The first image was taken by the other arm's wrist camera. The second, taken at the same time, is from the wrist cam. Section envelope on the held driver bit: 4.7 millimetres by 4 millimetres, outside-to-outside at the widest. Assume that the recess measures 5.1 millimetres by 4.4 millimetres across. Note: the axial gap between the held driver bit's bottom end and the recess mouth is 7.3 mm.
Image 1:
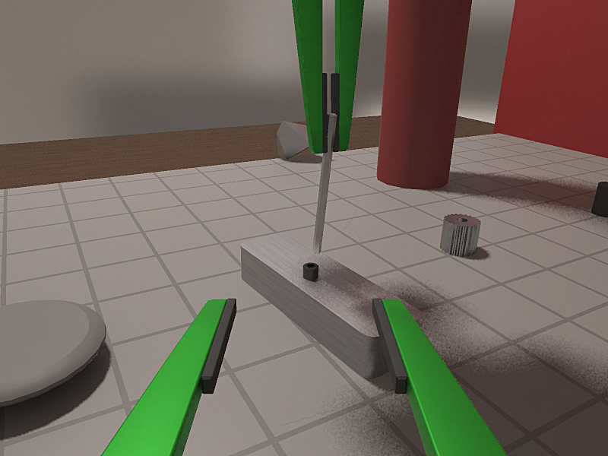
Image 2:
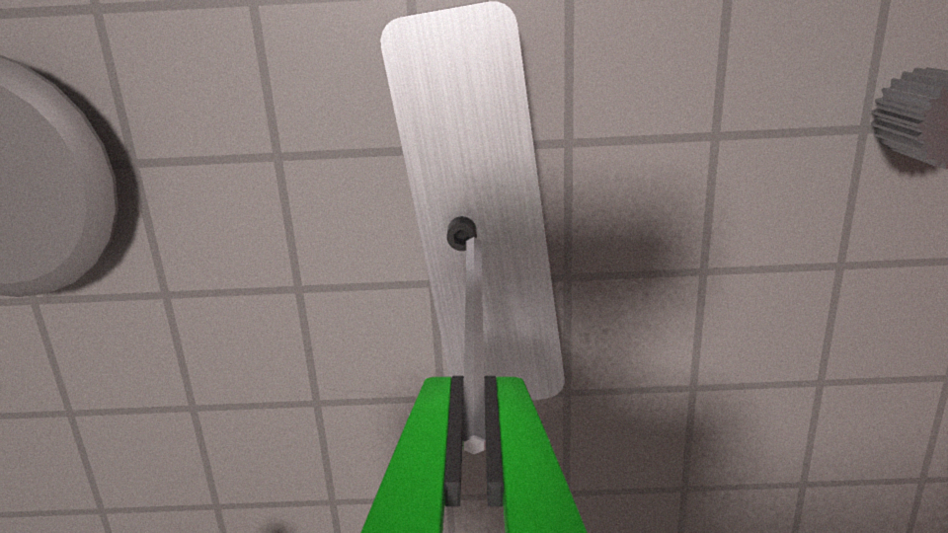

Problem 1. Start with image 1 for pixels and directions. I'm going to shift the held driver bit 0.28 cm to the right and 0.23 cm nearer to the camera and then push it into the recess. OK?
No. That move goes the wrong way. Swing the held driver bit's back end 4 degrees to the left and 7 degrees further from the camera, pivoting on its tip. Twist it 9 degrees anticlockwise, as seen from its back end. Move the held driver bit 0.28 cm to the left and 0.23 cm nearer to the camera. Then guide it straight in.
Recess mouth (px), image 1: [310, 265]
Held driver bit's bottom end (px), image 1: [316, 252]
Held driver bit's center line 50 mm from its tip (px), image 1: [326, 167]
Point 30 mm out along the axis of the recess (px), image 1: [312, 214]
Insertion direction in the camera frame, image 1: [-0.02, 0.93, 0.37]
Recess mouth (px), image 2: [461, 237]
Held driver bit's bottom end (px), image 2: [473, 244]
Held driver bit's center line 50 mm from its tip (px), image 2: [473, 353]
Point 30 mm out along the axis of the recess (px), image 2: [459, 278]
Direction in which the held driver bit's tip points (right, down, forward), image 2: [0.00, -0.50, 0.87]
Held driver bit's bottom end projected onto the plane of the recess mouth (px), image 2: [473, 235]
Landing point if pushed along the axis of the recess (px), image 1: [316, 264]
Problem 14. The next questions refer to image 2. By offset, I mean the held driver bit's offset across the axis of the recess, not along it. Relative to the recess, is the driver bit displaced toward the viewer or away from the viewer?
Toward the viewer
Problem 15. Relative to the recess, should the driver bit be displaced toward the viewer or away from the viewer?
Away from the viewer
